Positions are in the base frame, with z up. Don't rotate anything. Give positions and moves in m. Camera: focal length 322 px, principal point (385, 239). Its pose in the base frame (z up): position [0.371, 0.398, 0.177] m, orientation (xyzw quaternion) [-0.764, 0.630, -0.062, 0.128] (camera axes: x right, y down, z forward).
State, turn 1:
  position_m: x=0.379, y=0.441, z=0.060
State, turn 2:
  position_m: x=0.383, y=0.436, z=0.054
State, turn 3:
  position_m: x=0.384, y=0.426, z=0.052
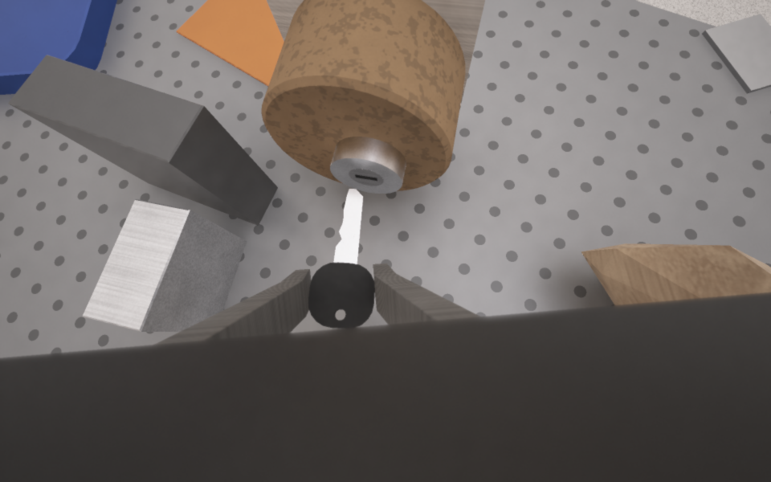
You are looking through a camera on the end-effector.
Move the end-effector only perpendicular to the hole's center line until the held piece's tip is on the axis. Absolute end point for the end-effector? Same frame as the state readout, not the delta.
x=0.384, y=0.422, z=0.051
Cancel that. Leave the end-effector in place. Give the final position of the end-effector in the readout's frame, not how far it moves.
x=0.384, y=0.426, z=0.052
